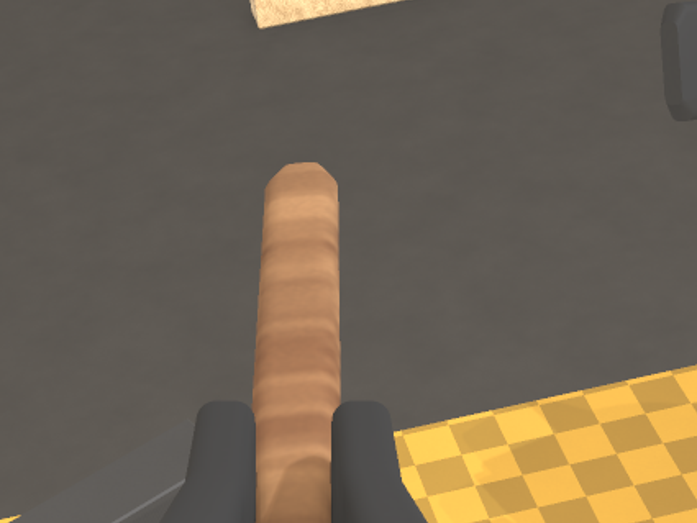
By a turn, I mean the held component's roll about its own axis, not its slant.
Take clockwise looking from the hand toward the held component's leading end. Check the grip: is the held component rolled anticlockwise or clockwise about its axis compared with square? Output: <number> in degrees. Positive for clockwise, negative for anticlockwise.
-7
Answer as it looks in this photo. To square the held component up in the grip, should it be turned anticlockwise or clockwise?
Clockwise
